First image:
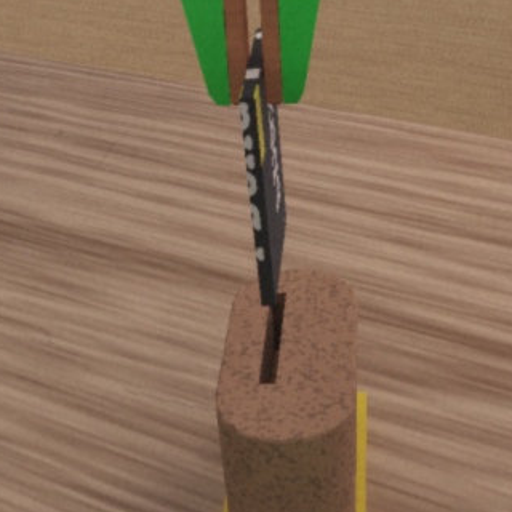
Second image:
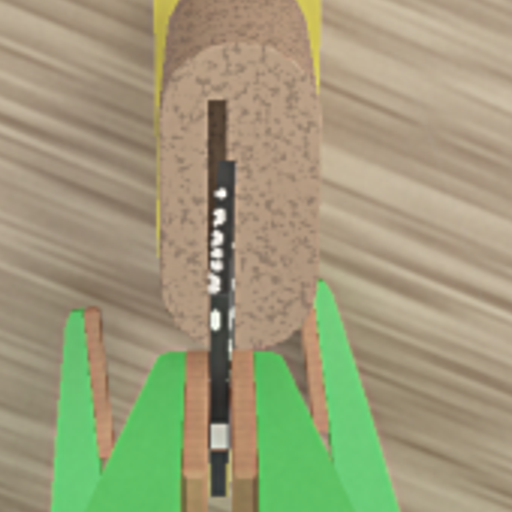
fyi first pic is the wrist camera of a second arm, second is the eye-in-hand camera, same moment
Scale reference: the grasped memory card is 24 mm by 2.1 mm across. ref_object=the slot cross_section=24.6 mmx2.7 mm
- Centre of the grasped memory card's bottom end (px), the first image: (274, 261)
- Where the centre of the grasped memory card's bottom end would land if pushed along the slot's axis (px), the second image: (226, 195)

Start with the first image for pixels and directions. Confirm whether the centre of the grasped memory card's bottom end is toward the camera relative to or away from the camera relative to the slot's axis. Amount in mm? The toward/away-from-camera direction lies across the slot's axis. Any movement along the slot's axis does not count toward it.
Toward, 1.3 mm
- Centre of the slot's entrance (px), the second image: (217, 186)
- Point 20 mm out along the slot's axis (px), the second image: (217, 260)
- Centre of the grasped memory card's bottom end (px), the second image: (226, 249)
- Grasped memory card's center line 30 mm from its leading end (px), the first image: (257, 74)
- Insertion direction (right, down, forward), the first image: [0.07, 0.78, 0.63]
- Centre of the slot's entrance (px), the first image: (273, 335)
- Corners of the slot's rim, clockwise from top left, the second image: (207, 100), (228, 100), (227, 270), (207, 270)
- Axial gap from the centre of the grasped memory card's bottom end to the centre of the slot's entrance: 15.2 mm
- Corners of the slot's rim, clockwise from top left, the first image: (270, 293), (286, 293), (275, 383), (258, 383)
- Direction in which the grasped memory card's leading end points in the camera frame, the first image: [0.10, 0.78, 0.62]
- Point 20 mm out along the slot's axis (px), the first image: (266, 230)

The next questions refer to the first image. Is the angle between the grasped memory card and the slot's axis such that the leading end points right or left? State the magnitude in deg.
Right, 2 degrees
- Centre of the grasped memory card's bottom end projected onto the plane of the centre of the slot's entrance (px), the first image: (279, 340)

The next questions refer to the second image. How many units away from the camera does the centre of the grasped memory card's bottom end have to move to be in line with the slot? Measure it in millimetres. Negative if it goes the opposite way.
-1.2

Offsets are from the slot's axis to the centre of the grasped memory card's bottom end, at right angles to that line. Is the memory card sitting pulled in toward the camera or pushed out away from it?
Pushed out away from the camera, 1.2 mm.

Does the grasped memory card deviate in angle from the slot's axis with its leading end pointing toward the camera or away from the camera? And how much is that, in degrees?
0 degrees
